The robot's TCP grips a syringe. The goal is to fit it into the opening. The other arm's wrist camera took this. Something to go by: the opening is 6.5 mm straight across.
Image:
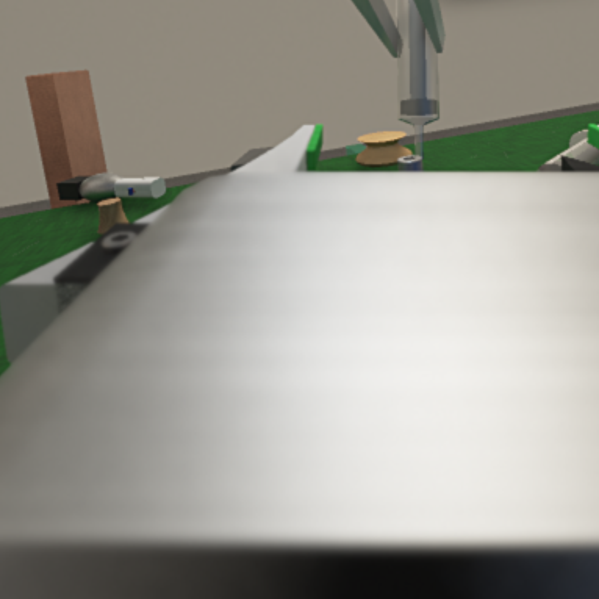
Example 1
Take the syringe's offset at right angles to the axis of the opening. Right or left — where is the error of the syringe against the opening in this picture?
Right
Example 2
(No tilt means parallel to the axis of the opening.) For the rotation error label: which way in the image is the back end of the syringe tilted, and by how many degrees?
Right, 5°
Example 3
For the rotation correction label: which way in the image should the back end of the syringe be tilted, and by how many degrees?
Left, 5°
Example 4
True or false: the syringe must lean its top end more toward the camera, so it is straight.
True
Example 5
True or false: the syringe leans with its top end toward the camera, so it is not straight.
False
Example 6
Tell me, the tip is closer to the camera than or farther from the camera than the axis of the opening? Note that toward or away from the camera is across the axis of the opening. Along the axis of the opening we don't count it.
closer
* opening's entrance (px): (409, 158)
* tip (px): (419, 159)
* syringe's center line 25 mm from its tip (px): (418, 105)
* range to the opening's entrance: 24.2 cm
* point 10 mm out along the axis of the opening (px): (407, 138)
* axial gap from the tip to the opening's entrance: 1.7 mm
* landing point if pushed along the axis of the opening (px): (419, 163)
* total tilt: 15 degrees
